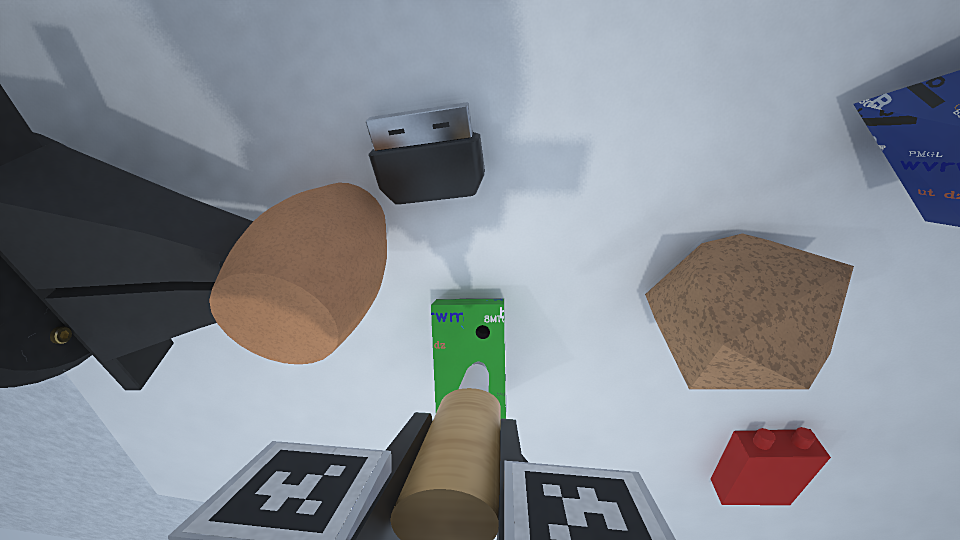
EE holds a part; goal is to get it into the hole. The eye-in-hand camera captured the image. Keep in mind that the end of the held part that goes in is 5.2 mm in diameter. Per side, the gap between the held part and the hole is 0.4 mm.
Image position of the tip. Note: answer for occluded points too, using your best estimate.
[478, 368]

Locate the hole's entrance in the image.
[482, 332]

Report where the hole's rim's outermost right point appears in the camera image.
[489, 333]

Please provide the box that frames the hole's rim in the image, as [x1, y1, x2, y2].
[475, 325, 489, 339]

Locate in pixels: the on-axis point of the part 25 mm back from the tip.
[472, 395]

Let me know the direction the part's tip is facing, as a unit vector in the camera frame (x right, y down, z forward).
[0.09, -0.05, 0.99]

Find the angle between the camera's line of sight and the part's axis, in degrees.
16

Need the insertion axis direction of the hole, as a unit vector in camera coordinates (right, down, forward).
[0.10, -0.14, 0.98]

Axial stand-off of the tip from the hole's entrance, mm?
30 mm

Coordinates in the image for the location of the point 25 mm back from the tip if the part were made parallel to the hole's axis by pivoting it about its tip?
[472, 404]

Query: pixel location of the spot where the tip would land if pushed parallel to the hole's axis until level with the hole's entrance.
[484, 340]

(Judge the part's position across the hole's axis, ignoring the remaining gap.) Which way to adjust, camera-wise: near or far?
Near.

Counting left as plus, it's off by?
-1 mm

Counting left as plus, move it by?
1 mm

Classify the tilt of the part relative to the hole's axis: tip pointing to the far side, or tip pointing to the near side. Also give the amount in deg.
5° to the far side

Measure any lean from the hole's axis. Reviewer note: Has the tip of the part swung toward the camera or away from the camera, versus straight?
The tip has swung 5° away from the camera.
